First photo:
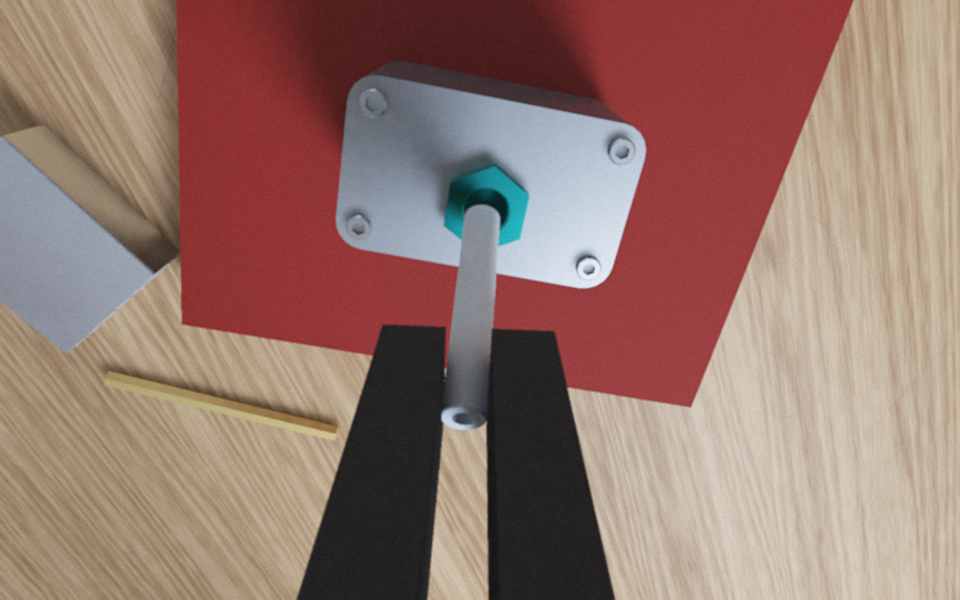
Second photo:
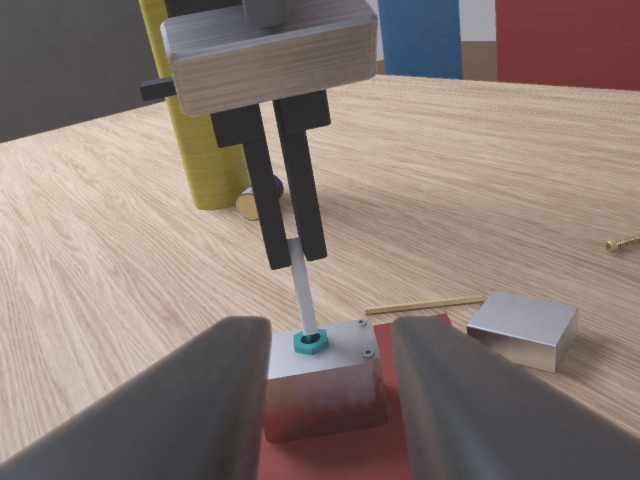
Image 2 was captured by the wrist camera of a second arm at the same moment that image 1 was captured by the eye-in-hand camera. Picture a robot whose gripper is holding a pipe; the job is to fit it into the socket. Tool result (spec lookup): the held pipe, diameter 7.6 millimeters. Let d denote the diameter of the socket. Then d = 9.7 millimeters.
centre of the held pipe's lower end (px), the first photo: (482, 218)
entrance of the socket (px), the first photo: (486, 211)
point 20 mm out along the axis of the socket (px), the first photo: (486, 242)
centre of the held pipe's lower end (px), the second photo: (310, 333)
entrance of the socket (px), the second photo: (310, 337)
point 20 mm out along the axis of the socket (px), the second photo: (303, 304)
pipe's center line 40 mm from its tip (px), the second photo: (296, 255)
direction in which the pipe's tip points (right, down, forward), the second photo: [0.18, 0.98, 0.00]
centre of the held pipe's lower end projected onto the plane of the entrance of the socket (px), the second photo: (311, 336)
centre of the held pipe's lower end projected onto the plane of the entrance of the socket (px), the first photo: (482, 216)

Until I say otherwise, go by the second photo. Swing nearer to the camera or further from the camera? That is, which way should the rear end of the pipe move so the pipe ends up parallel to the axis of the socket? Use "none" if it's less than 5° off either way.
nearer

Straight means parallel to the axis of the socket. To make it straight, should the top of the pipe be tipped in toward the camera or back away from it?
It should be tipped 24.1 degrees in toward the camera.

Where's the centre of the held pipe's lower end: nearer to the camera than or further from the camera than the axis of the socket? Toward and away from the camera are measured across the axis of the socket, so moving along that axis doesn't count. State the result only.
further
